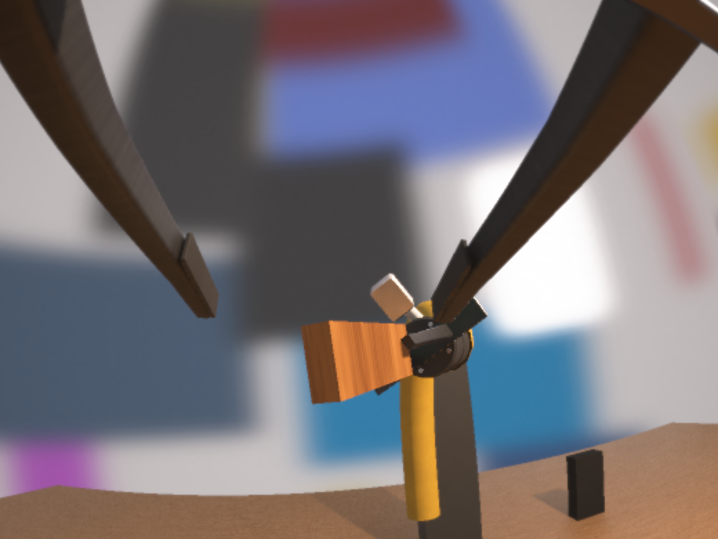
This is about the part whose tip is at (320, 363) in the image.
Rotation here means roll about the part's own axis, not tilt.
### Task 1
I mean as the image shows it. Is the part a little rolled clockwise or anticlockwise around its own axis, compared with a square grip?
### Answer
Clockwise

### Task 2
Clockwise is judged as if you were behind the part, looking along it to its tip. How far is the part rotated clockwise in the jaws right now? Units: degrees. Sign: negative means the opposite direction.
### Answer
-27.0

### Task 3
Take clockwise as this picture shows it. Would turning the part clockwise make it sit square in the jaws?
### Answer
No
